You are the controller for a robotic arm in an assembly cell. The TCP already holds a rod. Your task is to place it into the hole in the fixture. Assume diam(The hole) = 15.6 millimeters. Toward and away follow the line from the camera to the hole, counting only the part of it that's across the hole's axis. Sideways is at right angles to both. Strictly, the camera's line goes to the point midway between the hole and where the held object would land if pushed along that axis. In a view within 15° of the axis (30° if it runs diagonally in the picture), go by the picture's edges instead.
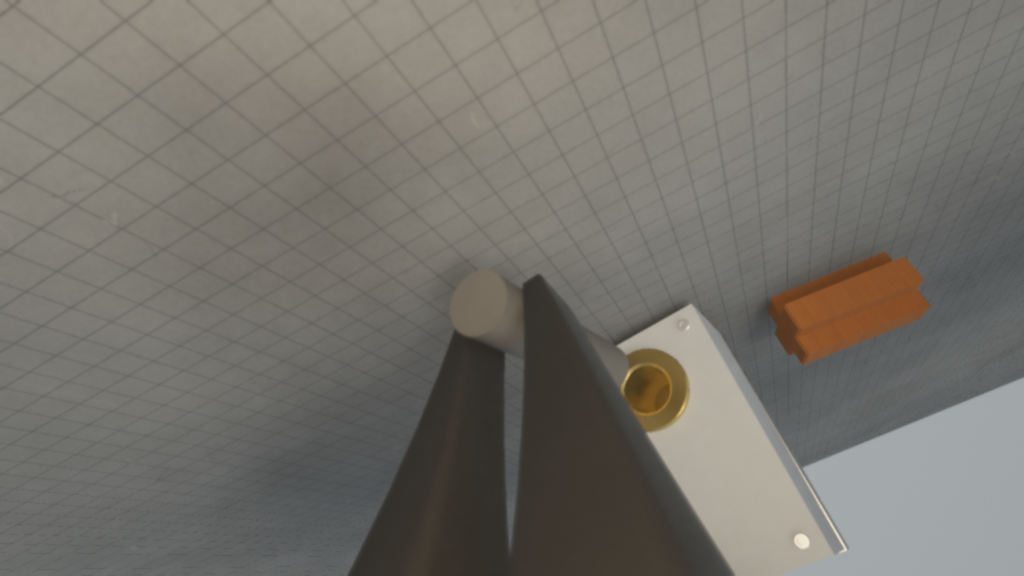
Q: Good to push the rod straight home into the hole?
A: Yes. It's lined up and straight, so slide it straight in.
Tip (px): (606, 368)
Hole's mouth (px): (645, 388)
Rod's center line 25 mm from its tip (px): (565, 347)
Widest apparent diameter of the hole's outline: 48 px
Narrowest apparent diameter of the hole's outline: 46 px
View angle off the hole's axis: 22.0°
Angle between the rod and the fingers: 60.5°
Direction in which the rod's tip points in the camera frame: [0.53, 0.32, 0.79]
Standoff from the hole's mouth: 32.5 mm
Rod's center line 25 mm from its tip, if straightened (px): (565, 347)
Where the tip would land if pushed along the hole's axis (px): (645, 388)
